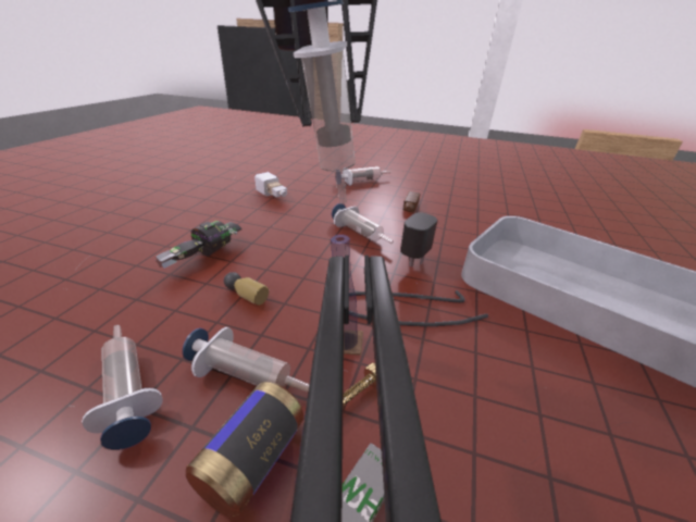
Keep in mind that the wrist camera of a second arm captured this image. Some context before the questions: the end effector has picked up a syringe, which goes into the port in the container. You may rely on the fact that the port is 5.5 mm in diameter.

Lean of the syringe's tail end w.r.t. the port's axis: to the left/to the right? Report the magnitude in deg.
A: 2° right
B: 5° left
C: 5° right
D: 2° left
B
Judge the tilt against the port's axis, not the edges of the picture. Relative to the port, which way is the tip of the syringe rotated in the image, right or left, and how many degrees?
Right, 5 degrees
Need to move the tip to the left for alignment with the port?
yes
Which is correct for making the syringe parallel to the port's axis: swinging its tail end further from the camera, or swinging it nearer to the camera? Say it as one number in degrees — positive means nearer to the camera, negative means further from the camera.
-3
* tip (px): [343, 202]
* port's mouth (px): [340, 239]
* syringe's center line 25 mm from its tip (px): [337, 158]
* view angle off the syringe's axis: 64°
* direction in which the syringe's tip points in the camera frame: [0.12, 0.79, 0.60]
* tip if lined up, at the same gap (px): [338, 203]
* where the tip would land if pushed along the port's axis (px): [344, 238]
